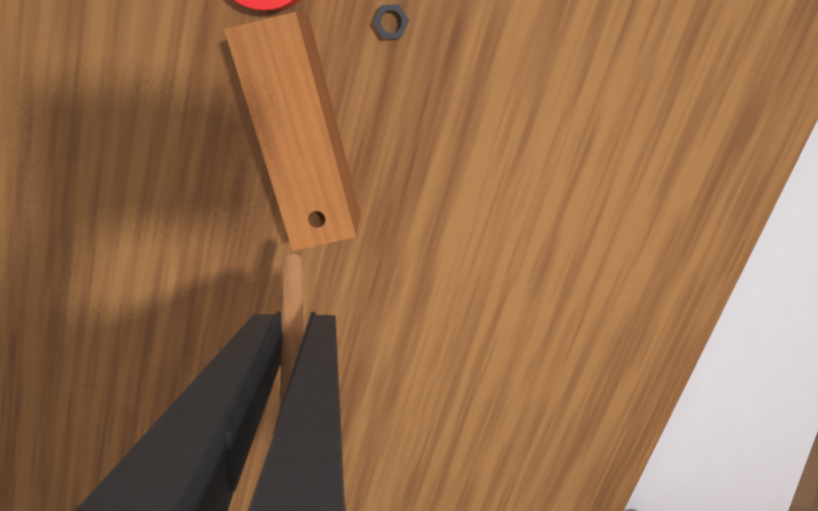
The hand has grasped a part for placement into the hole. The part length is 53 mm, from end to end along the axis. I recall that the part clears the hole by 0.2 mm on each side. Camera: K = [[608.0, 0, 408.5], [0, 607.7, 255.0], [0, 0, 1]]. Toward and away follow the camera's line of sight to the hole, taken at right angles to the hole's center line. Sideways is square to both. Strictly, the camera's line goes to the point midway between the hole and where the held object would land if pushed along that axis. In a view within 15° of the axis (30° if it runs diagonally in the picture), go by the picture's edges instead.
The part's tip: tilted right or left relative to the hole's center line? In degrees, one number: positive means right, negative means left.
-13

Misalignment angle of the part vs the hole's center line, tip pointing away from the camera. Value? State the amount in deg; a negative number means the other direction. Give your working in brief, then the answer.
Tip at x=293, y=261
30 mm back along its center line: x=292, y=336
If it were straight, that would be at x=271, y=307
The difference has a component of 21.1 px away from the camera
At about 3.99 px/mm, that's 21.1 / 3.99 = 5.3 mm
Its rear end leans asin(5.3 / 30) = 10° that way, so its tip points toward the camera
So: -10

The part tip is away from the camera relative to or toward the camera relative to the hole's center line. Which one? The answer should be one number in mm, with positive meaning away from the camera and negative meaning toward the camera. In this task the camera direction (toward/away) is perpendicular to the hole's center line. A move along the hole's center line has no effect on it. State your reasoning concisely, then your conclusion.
Tip at x=293, y=261, hole at x=316, y=219
Gap along the axis ≈ 23.8 mm
Pushed straight in, it lands at x=305, y=234
Its miss has a component of 18.0 px away from the camera
Scale that way ≈ 3.12 px/mm
Offset = 18.0 / 3.12 = 5.8 mm
So: 5.8

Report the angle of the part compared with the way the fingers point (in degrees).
17°

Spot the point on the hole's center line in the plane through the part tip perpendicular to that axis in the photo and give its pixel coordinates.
x=305, y=244

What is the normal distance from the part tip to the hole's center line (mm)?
5.9 mm
